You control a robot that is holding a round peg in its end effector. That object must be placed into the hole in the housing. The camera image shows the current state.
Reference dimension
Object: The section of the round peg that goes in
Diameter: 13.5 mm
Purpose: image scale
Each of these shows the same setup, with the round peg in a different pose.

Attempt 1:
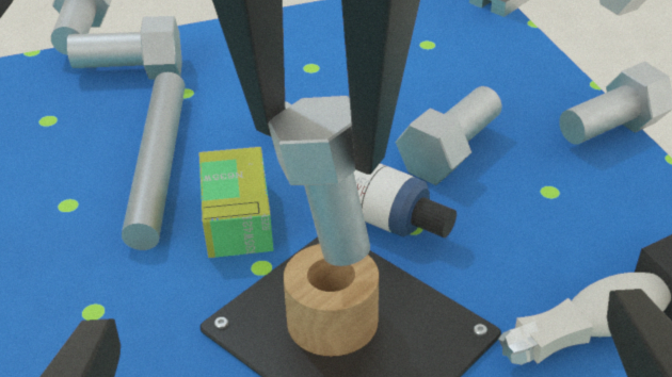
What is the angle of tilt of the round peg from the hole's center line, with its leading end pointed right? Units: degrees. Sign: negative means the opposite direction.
10

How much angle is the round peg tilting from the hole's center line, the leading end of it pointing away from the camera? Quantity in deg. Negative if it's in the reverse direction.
-6

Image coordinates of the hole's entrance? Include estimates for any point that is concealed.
x=331, y=274

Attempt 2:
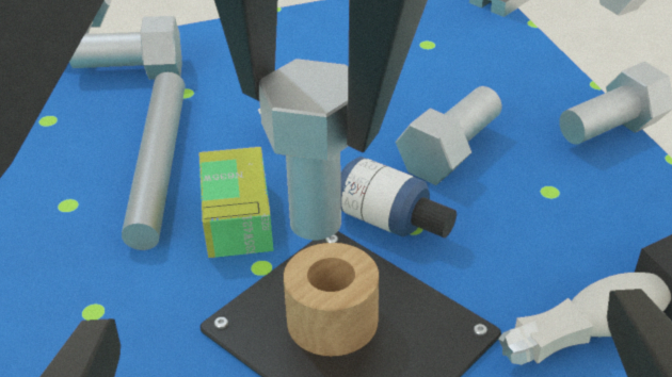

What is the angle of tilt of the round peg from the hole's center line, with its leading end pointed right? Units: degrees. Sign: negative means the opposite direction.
0

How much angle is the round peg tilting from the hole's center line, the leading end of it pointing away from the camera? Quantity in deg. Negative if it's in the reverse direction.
0

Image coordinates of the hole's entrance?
x=331, y=274

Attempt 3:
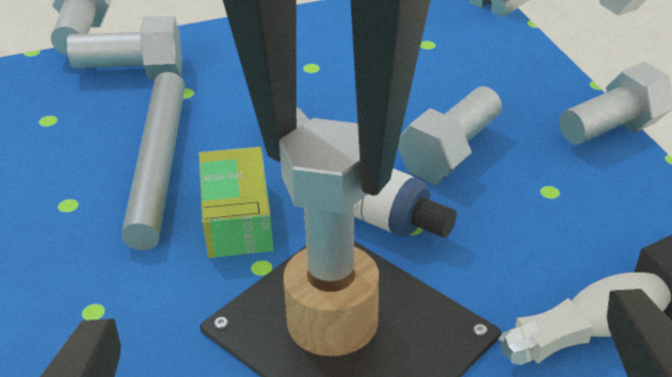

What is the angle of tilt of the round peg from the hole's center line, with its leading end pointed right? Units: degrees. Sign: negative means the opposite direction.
0

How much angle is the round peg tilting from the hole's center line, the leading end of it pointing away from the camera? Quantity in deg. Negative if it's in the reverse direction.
0

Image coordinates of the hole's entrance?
x=331, y=274

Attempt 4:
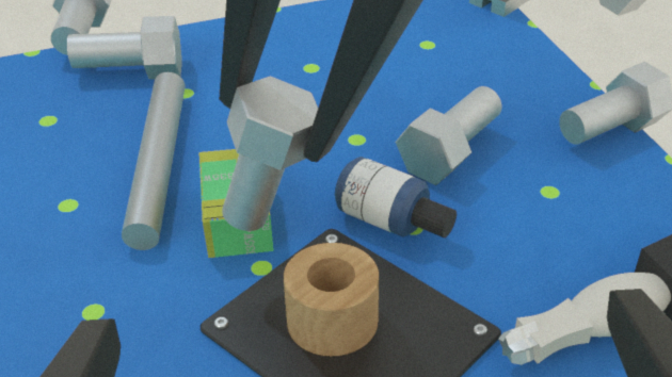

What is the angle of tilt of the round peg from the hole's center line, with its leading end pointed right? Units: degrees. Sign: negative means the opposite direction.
-18

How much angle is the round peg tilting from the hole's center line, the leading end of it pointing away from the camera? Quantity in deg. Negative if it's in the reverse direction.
3

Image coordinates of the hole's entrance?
x=331, y=274

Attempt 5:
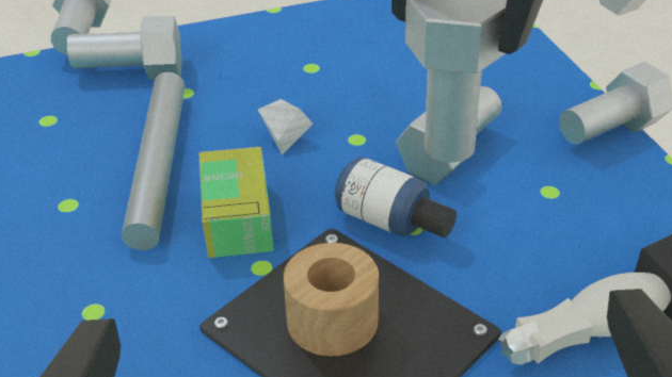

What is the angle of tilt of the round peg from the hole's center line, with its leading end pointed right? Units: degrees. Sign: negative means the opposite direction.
1

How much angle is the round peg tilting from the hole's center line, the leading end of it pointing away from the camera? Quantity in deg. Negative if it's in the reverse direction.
-1

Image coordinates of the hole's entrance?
x=331, y=274

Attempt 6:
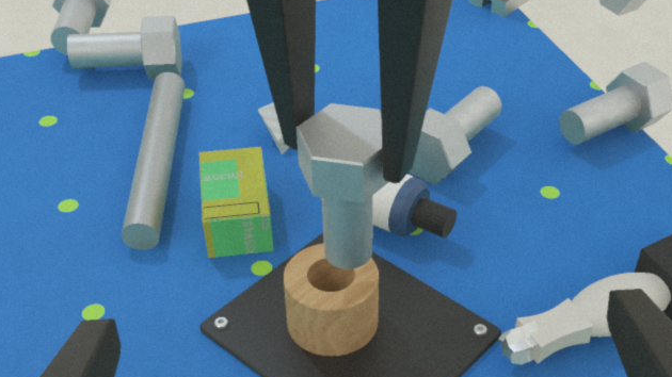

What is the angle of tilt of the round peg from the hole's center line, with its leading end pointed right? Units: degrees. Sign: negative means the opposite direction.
0

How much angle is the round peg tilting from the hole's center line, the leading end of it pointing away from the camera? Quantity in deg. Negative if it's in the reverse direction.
3

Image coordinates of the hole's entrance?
x=331, y=274
